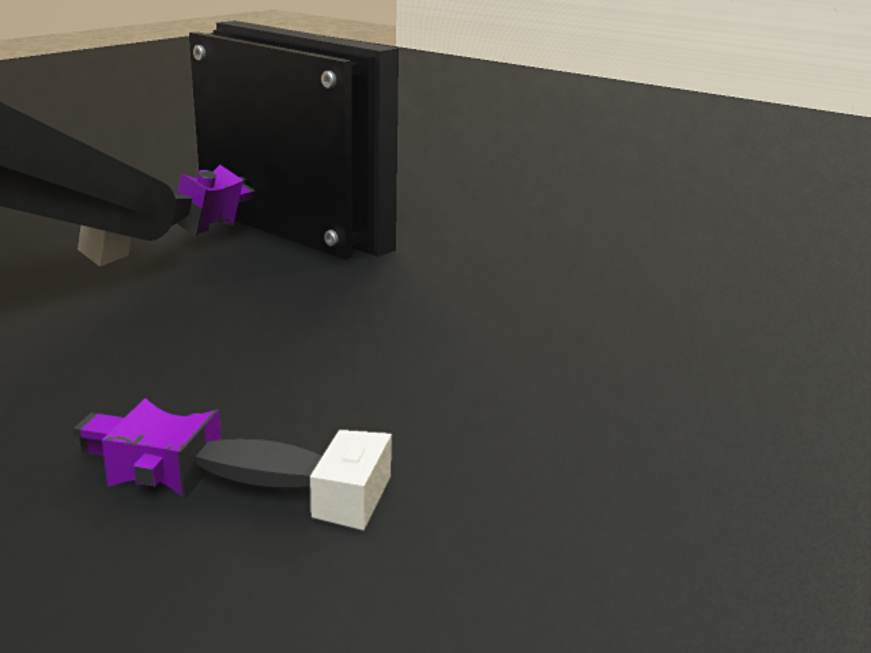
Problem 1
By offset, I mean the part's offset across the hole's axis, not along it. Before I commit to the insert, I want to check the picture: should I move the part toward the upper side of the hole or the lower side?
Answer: Move it toward the upper side in the picture.
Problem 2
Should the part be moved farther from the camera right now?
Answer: Yes
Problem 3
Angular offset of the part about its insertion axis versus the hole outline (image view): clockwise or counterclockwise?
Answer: clockwise
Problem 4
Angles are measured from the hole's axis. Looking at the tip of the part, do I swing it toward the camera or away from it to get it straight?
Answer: Toward
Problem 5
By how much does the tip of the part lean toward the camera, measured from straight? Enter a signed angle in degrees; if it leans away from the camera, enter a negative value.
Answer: -7°
